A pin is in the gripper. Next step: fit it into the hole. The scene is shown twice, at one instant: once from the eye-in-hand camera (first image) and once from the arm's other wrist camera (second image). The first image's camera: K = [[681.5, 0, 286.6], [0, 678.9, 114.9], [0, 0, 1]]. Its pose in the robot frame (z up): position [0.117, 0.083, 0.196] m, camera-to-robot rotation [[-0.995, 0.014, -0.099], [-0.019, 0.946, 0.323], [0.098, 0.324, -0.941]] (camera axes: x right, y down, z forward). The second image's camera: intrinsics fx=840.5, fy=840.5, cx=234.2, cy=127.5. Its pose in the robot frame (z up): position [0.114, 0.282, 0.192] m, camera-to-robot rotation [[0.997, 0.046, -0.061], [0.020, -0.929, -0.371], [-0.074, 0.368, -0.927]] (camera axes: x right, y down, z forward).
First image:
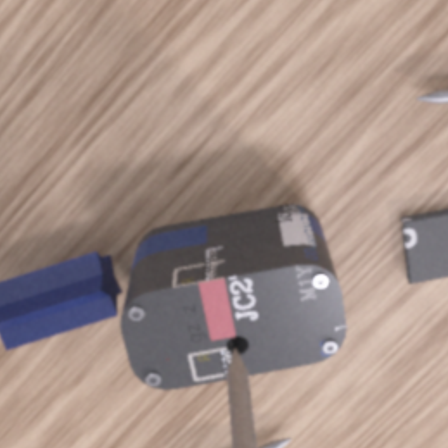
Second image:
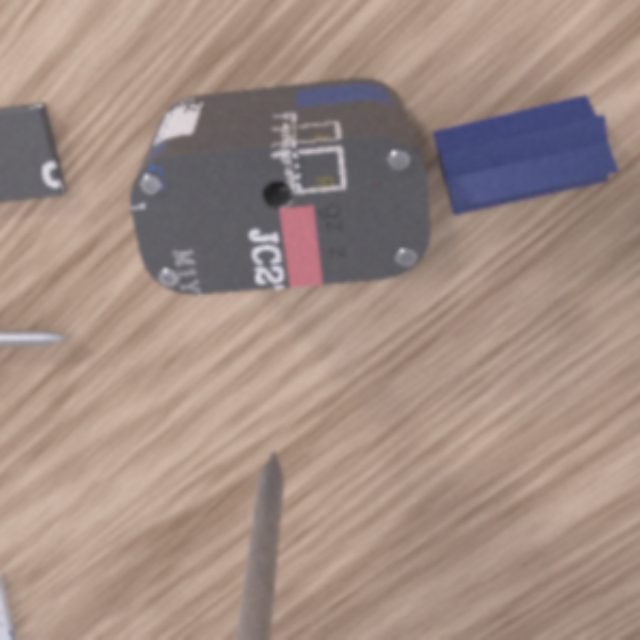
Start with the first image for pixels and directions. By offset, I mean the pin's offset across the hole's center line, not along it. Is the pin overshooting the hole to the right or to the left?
left
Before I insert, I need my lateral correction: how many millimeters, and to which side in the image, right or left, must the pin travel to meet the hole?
0.7 mm, right
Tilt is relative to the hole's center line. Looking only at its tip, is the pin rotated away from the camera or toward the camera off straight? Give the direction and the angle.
Toward the camera, 6.5°
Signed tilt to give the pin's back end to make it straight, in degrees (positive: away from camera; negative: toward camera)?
-6.5°
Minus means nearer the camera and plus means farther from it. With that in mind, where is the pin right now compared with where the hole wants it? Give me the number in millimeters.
-29.9 mm
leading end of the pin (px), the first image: (235, 350)
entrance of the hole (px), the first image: (237, 345)
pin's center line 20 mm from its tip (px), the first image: (242, 430)
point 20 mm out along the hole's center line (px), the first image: (240, 396)
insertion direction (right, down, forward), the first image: [-0.10, -0.32, 0.94]
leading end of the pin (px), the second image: (274, 453)
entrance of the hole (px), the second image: (277, 195)
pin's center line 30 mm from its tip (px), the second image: (258, 589)
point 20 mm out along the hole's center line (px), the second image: (274, 243)
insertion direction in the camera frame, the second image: [0.07, -0.37, 0.93]
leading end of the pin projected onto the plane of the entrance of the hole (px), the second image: (279, 318)
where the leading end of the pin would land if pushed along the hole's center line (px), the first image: (231, 252)
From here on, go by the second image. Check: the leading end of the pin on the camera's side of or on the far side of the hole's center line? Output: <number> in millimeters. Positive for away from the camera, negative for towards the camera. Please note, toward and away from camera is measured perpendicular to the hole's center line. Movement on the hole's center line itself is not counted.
+29.8
